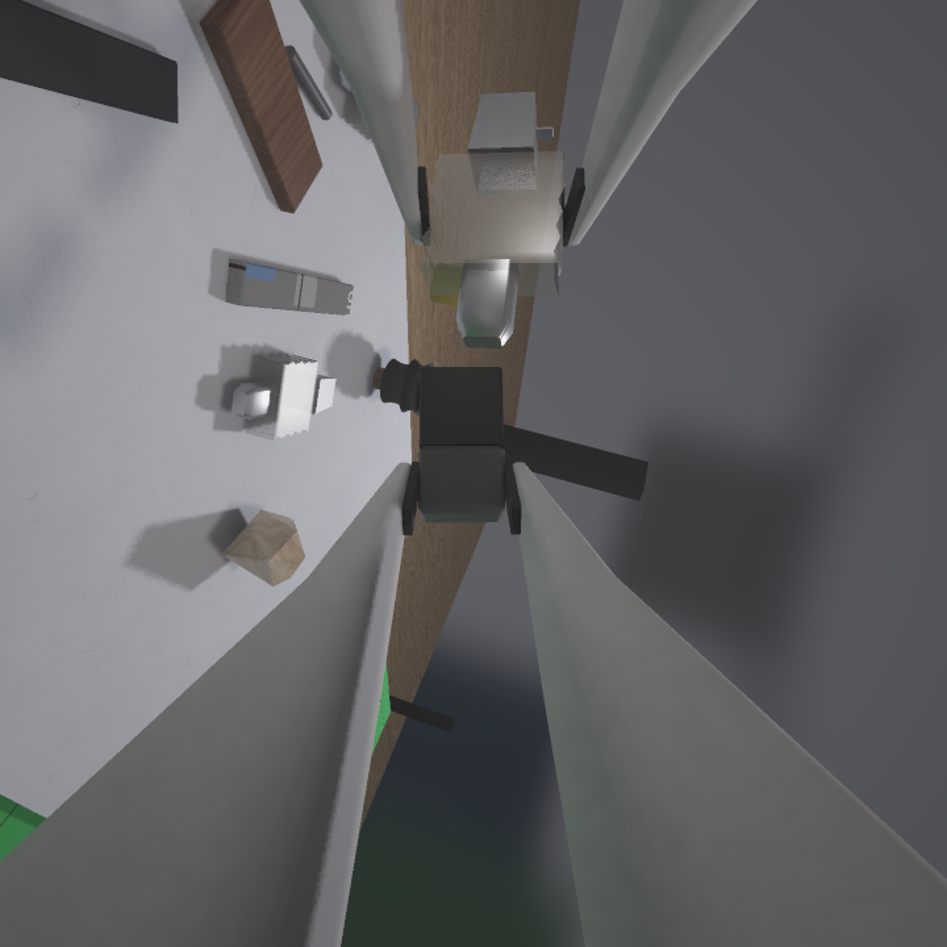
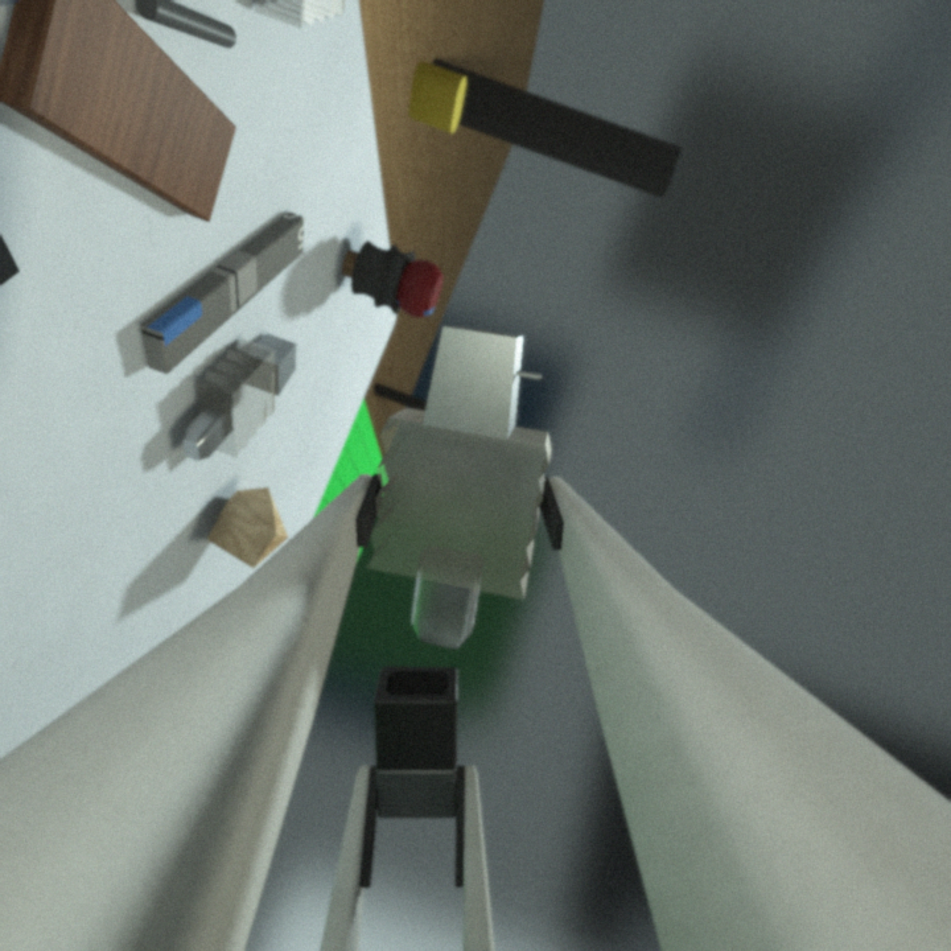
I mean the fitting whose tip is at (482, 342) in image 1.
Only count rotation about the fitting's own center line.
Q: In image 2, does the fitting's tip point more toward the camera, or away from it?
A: Away

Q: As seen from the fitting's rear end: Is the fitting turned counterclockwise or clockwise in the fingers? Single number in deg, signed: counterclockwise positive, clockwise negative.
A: -10.0

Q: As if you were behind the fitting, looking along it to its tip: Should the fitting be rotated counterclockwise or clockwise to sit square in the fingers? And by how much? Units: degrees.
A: 10.0° counterclockwise

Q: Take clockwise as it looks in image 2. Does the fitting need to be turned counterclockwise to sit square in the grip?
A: Yes
